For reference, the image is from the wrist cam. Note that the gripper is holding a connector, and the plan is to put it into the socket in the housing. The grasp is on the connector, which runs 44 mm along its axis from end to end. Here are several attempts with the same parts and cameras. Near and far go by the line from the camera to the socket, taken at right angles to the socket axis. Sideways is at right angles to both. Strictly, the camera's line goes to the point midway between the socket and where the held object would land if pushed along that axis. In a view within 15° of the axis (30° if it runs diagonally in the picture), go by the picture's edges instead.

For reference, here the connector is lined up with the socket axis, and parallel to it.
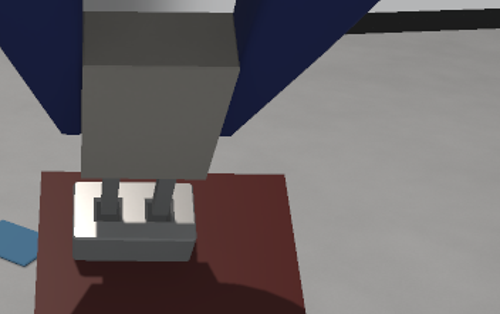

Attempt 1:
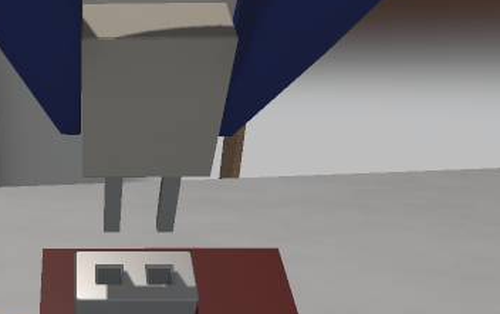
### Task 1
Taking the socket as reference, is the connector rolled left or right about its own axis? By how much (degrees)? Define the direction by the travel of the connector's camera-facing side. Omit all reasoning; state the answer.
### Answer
1.0° left
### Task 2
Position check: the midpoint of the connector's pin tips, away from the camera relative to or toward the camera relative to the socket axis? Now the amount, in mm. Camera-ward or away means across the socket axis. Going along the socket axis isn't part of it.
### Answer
4.9 mm away
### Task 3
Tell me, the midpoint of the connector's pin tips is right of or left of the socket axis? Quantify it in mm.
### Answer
0.6 mm left

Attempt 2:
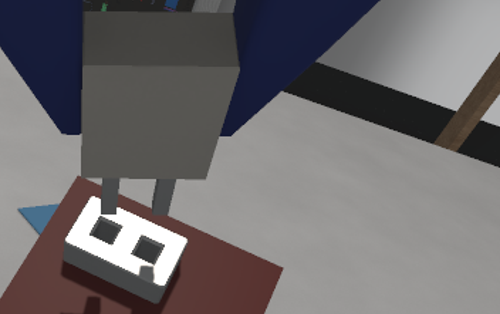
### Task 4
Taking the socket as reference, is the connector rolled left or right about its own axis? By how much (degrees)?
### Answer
25.8° right
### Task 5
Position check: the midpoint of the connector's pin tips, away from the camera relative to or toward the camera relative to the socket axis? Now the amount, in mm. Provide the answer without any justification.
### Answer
0.6 mm toward
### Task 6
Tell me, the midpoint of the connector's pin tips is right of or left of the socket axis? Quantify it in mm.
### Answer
0.1 mm left

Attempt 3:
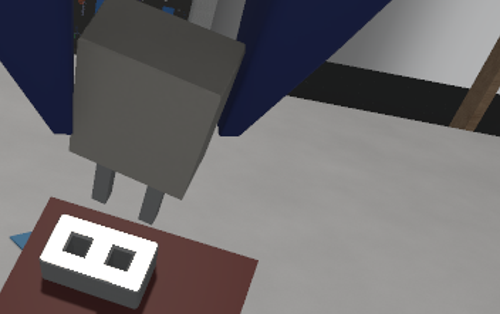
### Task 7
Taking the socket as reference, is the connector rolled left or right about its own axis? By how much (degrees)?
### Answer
3.3° left
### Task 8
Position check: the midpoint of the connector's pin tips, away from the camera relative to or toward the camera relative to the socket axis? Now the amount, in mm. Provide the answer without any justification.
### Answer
0.7 mm toward
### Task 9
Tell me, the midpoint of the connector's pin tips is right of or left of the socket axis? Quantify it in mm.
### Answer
6.1 mm right

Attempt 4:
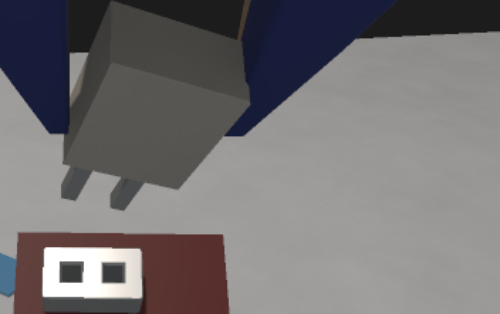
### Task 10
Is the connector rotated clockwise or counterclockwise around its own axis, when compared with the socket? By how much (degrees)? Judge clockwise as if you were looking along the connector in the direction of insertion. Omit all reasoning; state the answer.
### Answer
0.0°
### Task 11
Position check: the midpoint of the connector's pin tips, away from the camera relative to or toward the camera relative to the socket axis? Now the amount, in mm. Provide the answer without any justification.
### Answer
2.2 mm away
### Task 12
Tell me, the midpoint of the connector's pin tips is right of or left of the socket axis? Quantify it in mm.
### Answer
0.8 mm left

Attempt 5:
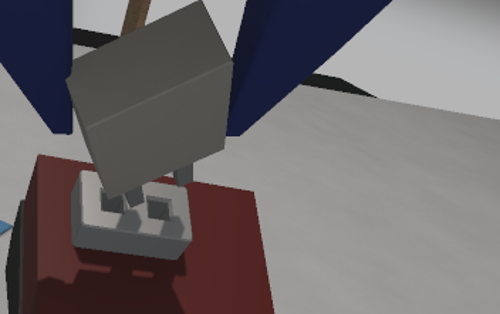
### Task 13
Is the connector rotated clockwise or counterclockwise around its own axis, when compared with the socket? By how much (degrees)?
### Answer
19.3° counterclockwise
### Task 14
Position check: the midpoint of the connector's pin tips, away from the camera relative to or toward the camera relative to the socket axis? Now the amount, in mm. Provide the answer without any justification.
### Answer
1.7 mm away
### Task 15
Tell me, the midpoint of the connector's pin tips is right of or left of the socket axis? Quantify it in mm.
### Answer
2.4 mm right

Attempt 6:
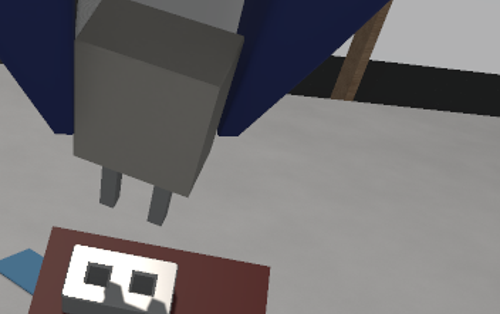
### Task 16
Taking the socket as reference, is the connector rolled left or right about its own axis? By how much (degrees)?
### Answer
12.7° left
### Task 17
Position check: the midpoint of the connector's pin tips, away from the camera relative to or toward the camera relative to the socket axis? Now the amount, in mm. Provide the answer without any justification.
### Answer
6.7 mm away
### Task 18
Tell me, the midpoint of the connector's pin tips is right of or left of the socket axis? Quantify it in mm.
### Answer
0.4 mm right

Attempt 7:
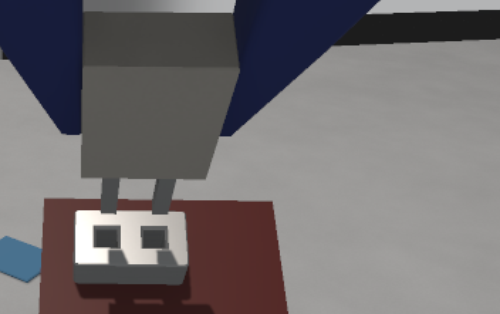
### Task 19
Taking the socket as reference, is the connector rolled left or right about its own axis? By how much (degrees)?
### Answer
0.0°
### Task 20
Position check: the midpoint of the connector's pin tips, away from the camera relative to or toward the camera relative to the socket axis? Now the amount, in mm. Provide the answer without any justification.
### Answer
0.4 mm away
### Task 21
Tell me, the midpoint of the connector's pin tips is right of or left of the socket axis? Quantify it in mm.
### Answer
0.3 mm left
